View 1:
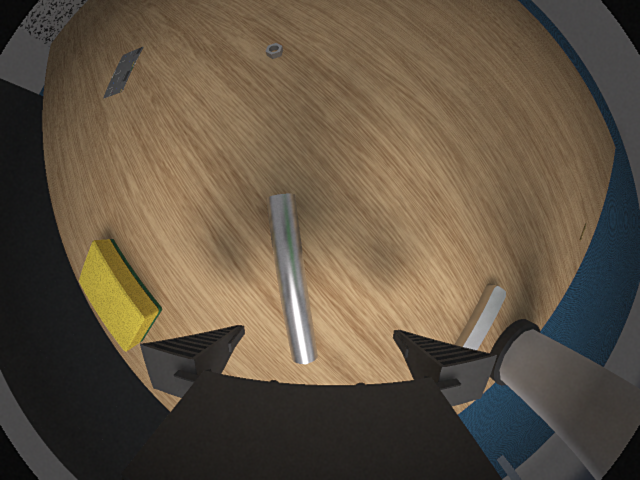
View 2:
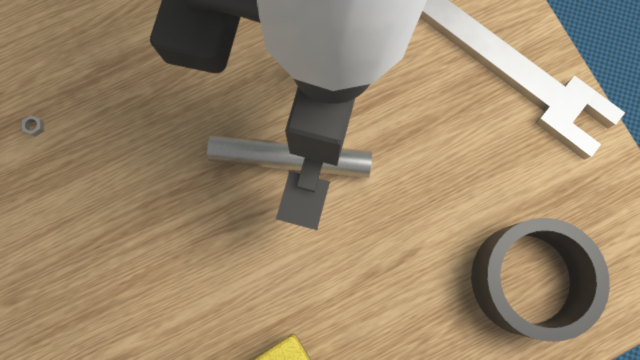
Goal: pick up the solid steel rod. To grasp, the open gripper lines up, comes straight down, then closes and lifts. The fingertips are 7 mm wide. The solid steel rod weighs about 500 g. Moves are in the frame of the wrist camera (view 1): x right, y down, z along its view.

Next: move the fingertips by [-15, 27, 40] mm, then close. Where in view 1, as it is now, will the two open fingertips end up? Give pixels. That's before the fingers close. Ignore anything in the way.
[245, 338] and [361, 344]

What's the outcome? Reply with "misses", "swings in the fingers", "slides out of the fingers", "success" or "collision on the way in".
swings in the fingers

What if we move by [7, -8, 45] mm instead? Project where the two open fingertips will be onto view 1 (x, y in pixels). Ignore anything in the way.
[266, 303] and [385, 306]

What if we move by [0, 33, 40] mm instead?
[261, 345] and [377, 349]

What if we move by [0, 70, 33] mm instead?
[262, 382] and [375, 385]
